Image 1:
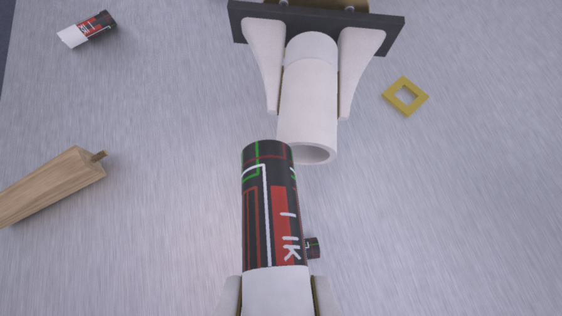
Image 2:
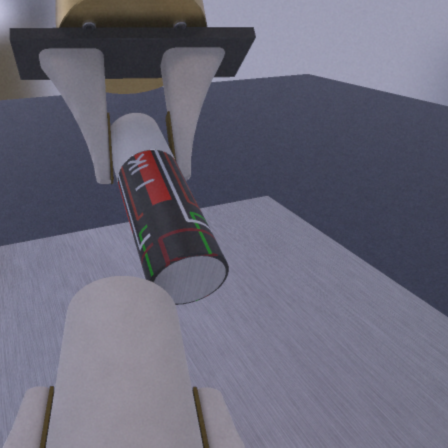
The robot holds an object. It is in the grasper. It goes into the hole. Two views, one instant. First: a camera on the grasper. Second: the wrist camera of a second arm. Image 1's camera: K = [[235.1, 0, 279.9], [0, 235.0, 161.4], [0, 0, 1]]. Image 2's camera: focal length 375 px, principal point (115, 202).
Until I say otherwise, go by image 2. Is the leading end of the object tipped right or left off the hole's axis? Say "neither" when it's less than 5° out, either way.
right
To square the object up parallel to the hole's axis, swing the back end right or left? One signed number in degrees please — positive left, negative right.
-8
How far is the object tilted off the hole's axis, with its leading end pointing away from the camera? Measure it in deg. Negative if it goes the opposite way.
+13
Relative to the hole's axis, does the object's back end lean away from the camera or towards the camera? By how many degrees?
towards, 13°
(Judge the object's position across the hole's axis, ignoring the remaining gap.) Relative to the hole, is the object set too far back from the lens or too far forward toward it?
Too far forward toward the lens, 5.7 mm.
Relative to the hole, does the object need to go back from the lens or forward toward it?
Back from the lens, 5.7 mm.
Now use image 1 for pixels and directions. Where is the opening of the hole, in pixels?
(305, 154)
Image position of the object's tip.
(266, 153)
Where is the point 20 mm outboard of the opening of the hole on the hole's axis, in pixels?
(302, 198)
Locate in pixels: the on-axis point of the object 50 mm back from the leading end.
(276, 290)
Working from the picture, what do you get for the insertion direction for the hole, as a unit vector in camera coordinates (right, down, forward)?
[0.09, -0.94, 0.34]
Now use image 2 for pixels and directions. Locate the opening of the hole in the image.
(121, 318)
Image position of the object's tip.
(189, 281)
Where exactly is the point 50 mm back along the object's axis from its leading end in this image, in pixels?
(144, 166)
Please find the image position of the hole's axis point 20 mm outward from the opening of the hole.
(121, 267)
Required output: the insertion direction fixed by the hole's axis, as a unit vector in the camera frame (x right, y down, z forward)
[0.00, 0.49, -0.87]
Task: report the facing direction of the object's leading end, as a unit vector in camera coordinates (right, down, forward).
[0.17, 0.65, -0.74]
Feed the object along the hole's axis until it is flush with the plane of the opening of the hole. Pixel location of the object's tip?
(192, 294)
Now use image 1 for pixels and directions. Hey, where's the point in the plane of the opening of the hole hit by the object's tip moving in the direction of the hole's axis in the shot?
(268, 143)
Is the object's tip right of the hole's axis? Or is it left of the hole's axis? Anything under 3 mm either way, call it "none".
left
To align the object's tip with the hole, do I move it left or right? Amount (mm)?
right, 16.7 mm
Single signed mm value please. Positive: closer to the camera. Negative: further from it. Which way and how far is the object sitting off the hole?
8.8
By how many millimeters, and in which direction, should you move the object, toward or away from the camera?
8.8 mm away from the camera
